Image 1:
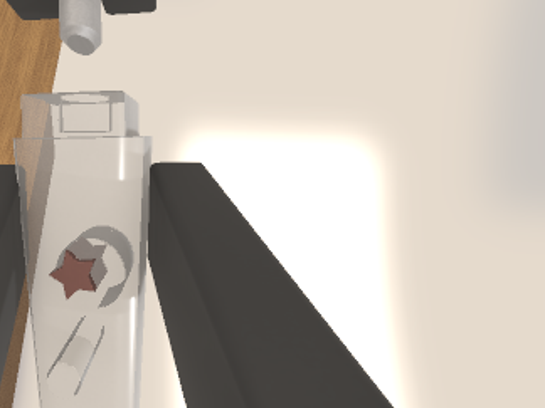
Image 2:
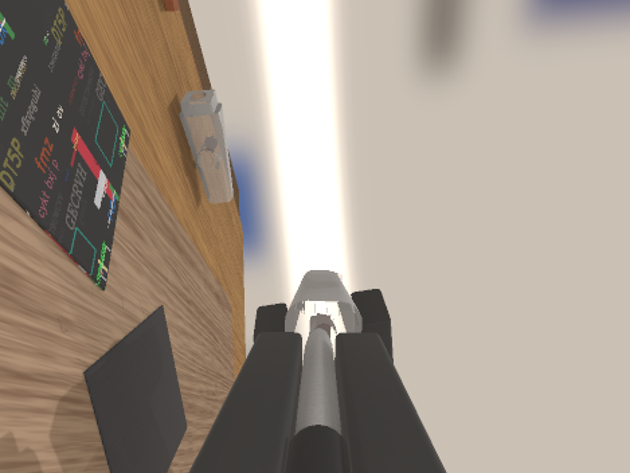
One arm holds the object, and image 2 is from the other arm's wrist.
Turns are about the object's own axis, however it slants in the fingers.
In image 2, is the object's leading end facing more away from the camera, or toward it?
toward

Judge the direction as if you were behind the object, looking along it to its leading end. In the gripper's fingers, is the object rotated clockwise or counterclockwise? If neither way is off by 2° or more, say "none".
counterclockwise
